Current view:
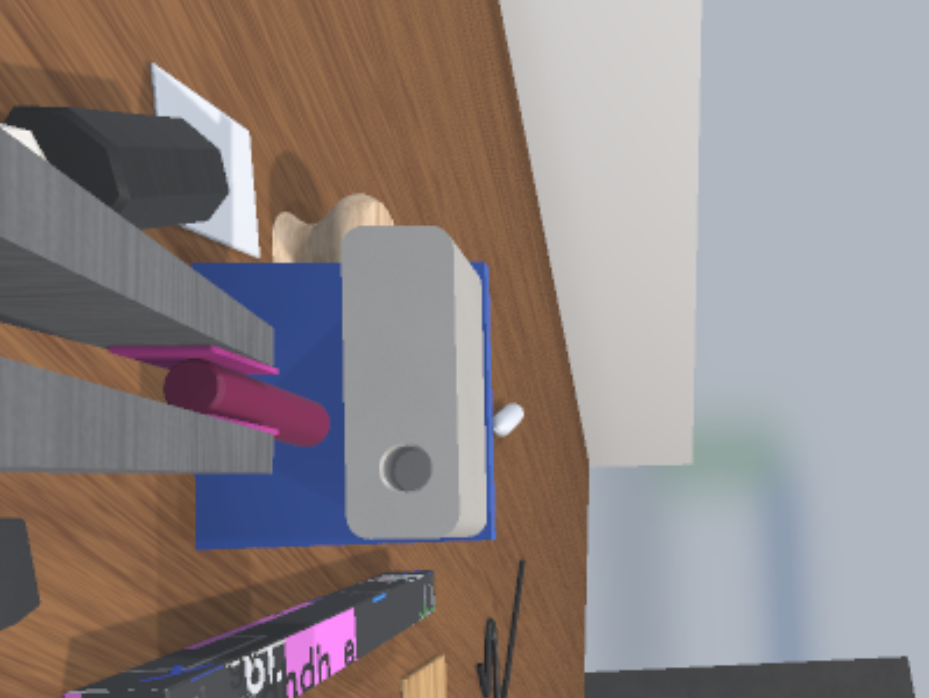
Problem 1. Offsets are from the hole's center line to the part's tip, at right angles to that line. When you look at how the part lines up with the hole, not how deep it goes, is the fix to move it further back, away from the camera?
No
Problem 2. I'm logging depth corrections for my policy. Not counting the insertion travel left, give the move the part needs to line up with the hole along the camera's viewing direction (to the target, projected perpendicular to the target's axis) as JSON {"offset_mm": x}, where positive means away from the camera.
{"offset_mm": -3.3}
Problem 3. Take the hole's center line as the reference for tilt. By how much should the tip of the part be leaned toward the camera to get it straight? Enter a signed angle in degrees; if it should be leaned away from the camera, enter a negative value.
-3°
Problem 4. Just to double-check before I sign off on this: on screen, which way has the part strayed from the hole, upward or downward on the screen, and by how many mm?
Upward, 3.0 mm
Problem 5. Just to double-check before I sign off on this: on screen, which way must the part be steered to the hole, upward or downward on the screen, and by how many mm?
Downward, 3.0 mm
